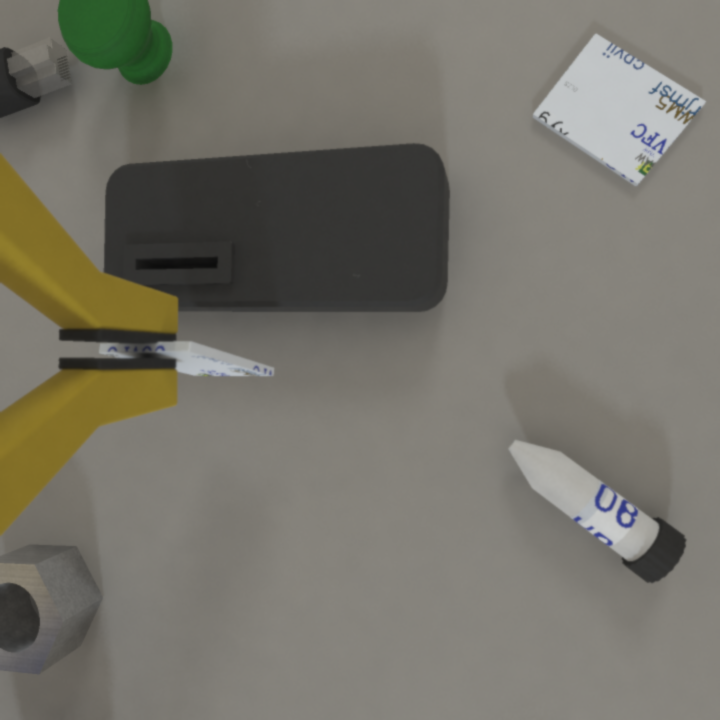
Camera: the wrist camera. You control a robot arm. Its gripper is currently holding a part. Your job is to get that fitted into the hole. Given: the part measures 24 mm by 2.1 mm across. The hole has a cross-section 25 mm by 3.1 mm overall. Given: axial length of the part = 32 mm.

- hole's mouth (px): (175, 263)
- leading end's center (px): (233, 372)
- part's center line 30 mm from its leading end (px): (149, 349)
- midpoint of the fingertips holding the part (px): (159, 351)
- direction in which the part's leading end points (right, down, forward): [0.38, 0.18, 0.91]
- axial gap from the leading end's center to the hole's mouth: 3.0 mm
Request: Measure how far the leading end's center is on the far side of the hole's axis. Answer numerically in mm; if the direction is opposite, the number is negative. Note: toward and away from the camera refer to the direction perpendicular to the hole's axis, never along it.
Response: -22.9
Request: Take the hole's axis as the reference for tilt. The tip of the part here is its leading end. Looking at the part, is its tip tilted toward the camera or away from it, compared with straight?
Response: toward
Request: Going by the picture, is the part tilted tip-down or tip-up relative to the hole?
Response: tip-down
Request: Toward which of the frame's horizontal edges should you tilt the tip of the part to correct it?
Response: Toward the top edge
